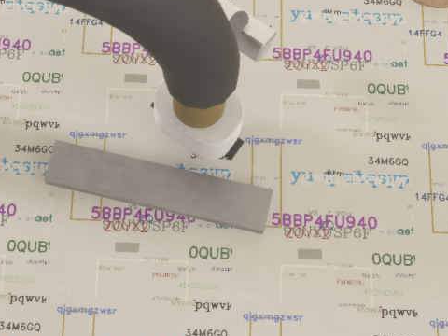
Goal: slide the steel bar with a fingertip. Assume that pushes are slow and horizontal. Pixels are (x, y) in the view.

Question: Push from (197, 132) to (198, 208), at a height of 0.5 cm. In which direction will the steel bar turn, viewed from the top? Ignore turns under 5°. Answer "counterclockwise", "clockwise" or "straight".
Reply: clockwise
